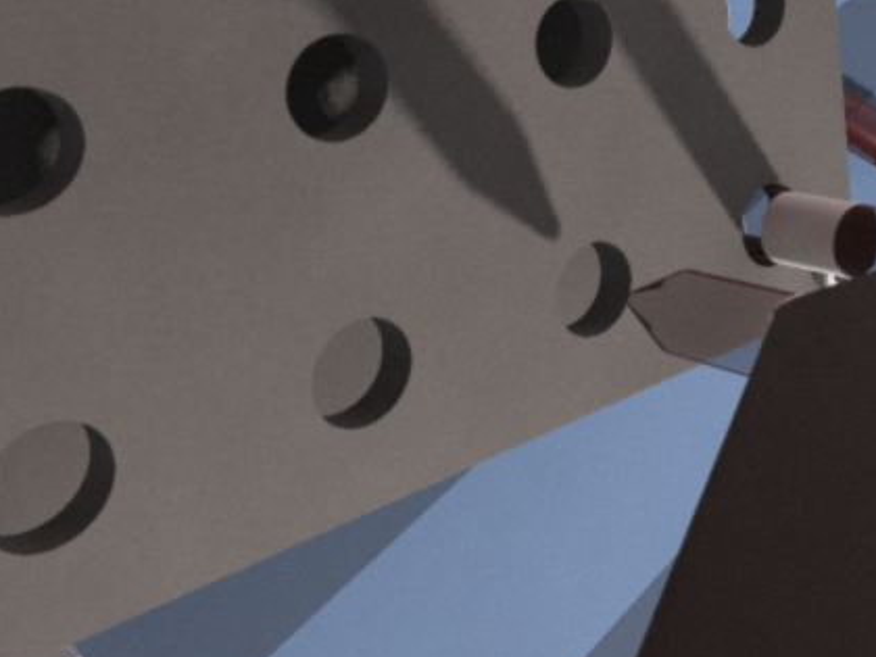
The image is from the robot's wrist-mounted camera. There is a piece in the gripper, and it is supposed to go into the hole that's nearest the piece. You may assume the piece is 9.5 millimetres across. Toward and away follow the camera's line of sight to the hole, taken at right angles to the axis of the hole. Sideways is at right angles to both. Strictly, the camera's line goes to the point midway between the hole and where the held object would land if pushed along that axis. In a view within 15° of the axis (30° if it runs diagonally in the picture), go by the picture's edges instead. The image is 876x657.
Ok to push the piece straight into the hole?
Yes. It's lined up and straight, so push it straight in.
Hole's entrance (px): [594, 289]
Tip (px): [635, 299]
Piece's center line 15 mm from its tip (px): [720, 321]
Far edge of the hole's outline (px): [628, 298]
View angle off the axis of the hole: 40°
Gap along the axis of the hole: 7.0 mm
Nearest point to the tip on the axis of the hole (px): [631, 298]
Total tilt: 0°
